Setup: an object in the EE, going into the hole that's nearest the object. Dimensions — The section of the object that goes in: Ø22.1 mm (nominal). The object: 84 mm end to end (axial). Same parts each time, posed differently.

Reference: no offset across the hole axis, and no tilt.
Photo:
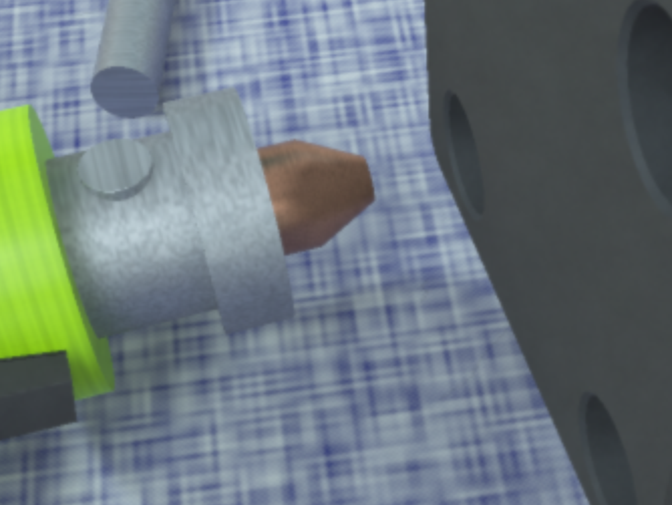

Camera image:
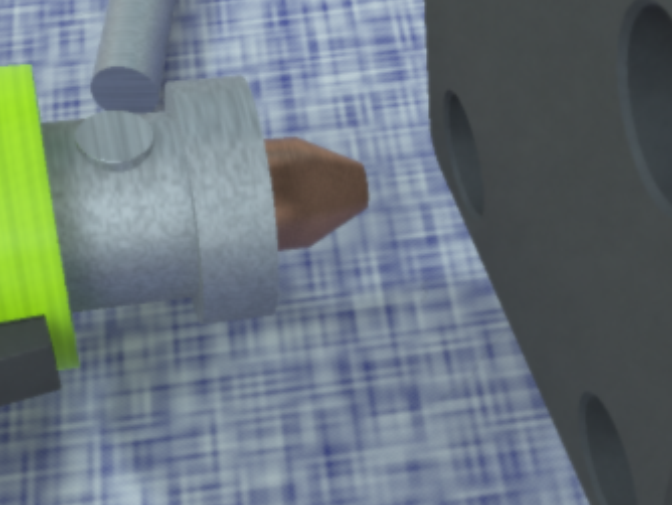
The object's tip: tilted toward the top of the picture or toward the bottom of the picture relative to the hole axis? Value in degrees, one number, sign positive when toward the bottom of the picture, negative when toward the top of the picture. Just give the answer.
7.2
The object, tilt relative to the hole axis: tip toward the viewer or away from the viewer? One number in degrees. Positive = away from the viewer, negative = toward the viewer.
4.4
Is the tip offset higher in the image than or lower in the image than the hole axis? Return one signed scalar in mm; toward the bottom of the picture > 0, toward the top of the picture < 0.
1.1
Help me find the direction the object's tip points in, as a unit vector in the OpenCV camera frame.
[0.96, -0.15, 0.25]

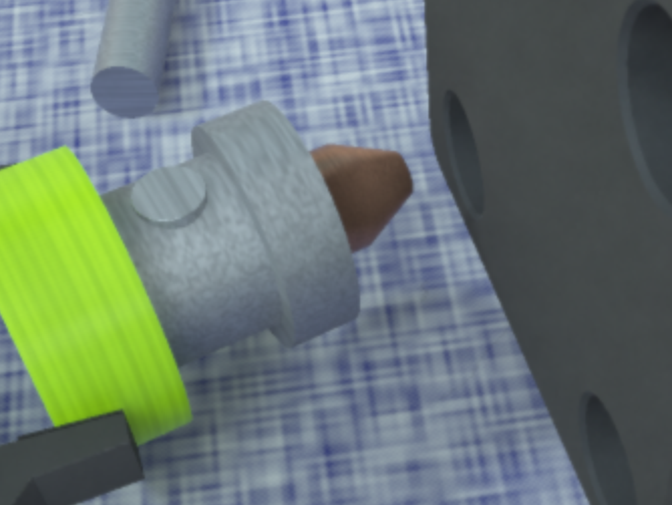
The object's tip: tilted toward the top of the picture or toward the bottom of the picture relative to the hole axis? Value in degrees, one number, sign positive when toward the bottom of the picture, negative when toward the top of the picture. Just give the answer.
-8.4
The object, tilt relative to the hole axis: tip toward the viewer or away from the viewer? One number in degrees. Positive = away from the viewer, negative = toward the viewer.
8.2
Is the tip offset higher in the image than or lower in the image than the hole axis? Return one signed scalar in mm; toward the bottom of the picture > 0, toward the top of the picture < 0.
0.4
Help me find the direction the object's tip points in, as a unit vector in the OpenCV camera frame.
[0.87, -0.42, 0.25]

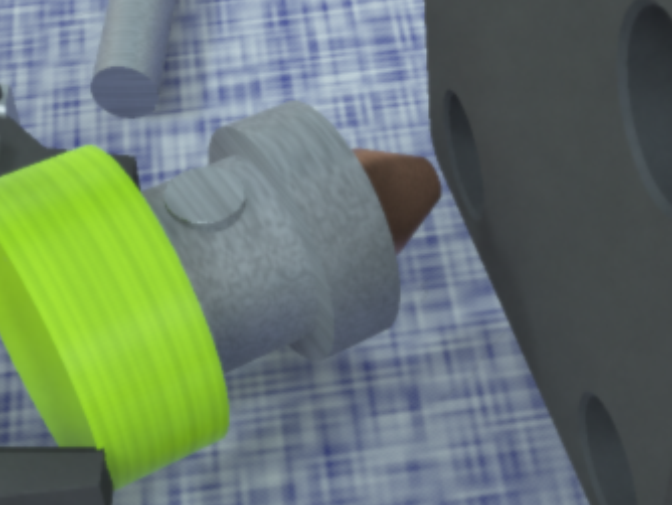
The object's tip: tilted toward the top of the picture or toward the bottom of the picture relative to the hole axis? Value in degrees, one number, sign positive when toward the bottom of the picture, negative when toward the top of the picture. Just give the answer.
-8.2
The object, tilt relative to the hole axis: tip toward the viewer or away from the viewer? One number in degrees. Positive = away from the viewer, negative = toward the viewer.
15.7
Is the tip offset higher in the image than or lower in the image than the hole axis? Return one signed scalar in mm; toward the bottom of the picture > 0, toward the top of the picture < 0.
2.9
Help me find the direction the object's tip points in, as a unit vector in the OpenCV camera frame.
[0.82, -0.43, 0.38]

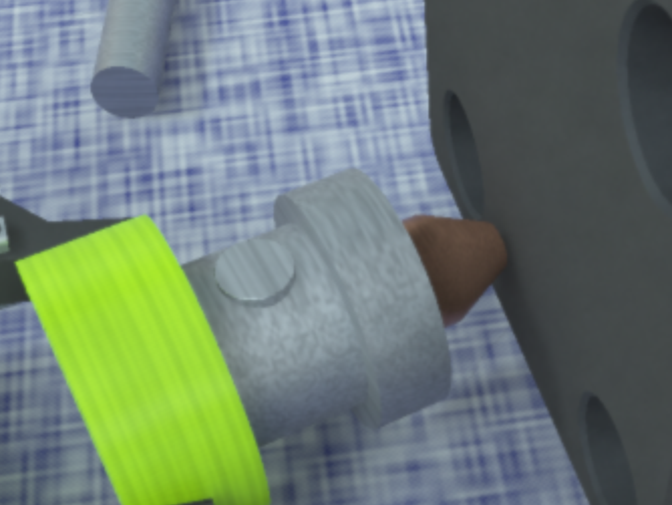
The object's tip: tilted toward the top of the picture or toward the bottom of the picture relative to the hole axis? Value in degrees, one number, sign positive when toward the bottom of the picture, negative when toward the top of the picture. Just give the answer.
-7.1
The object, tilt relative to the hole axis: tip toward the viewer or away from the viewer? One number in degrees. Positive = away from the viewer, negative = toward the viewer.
7.2
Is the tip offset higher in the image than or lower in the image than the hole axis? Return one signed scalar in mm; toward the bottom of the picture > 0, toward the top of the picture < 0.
18.6
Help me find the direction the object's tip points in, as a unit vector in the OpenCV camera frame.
[0.89, -0.39, 0.25]

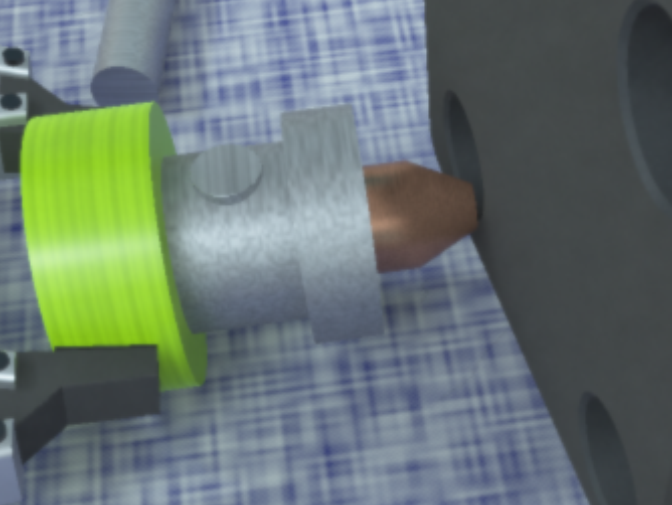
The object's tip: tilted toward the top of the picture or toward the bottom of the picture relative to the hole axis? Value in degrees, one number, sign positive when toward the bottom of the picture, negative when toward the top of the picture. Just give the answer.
6.0
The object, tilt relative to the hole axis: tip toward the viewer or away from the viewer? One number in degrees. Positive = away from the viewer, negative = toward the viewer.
-6.7
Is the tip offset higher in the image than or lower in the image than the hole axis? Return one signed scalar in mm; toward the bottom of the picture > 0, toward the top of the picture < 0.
10.4
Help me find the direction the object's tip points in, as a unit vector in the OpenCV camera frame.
[0.99, -0.14, 0.05]

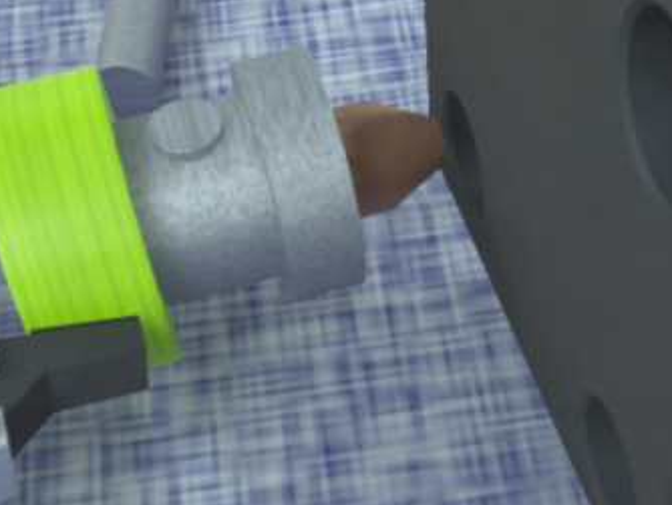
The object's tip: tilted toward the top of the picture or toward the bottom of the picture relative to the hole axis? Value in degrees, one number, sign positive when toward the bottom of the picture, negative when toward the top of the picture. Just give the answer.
-0.6
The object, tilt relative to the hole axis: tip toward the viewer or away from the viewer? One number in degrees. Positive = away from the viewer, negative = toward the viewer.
-0.1
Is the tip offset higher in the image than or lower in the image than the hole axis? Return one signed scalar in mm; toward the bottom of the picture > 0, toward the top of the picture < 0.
-4.1
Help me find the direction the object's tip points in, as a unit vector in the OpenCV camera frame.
[0.95, -0.27, 0.15]
